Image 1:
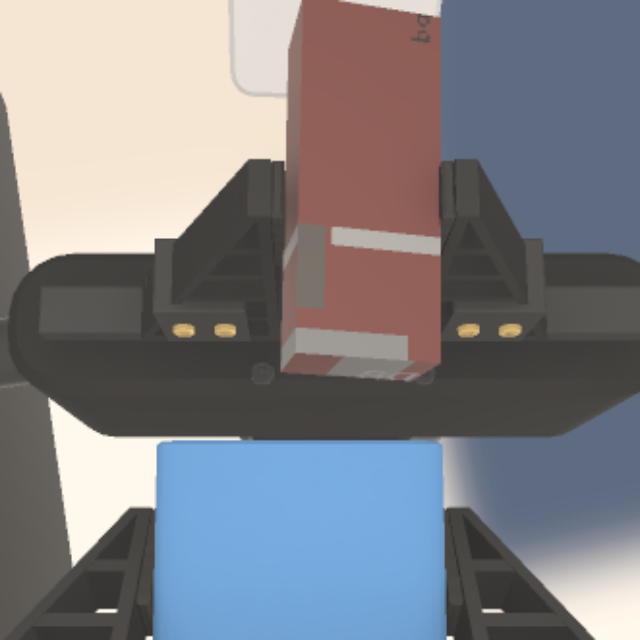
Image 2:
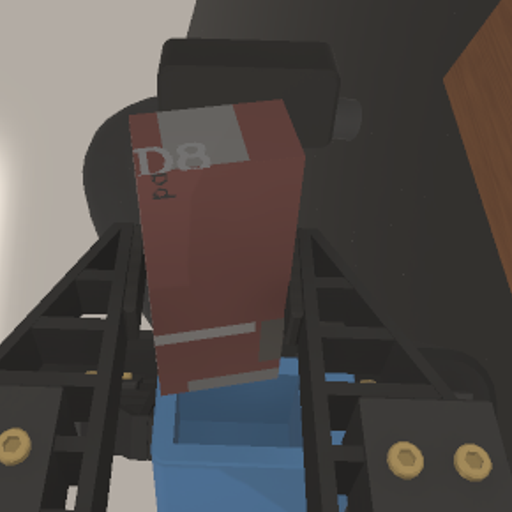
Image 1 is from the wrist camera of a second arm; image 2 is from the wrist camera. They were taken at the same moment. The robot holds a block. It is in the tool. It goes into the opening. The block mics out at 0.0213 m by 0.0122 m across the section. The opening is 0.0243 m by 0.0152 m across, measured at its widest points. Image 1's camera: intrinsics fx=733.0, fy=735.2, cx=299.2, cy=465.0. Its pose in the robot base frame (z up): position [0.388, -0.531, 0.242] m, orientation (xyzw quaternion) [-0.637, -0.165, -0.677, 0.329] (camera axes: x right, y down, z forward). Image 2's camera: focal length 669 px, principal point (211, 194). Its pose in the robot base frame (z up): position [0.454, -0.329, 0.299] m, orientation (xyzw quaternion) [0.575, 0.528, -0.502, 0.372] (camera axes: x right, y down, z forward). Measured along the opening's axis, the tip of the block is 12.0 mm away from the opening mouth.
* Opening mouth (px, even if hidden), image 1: (323, 451)
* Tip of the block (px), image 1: (357, 367)
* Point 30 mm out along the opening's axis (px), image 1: (323, 260)
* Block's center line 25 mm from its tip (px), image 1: (359, 206)
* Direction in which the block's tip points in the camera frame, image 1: [-0.02, 0.99, -0.10]
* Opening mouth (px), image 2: (238, 407)
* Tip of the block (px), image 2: (214, 357)
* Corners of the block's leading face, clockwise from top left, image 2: (153, 338), (263, 322), (277, 378), (160, 396)
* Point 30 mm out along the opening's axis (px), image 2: (246, 317)
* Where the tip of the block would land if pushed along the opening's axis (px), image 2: (213, 390)
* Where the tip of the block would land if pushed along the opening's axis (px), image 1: (358, 448)

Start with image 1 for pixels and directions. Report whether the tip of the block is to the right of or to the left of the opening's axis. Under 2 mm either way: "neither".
Right

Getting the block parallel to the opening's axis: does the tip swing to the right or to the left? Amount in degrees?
1° right

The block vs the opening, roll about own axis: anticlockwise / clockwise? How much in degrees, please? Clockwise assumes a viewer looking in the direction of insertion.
11° anticlockwise

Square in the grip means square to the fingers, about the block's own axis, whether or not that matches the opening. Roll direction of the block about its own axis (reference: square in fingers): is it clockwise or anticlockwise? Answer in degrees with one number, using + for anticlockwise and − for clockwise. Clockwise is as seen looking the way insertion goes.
+11

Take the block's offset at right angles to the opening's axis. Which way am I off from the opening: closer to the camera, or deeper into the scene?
Closer to the camera.

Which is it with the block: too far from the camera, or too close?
Too close to the camera, 3.2 mm.

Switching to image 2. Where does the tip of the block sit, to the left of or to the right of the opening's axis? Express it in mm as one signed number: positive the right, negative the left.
-5.1
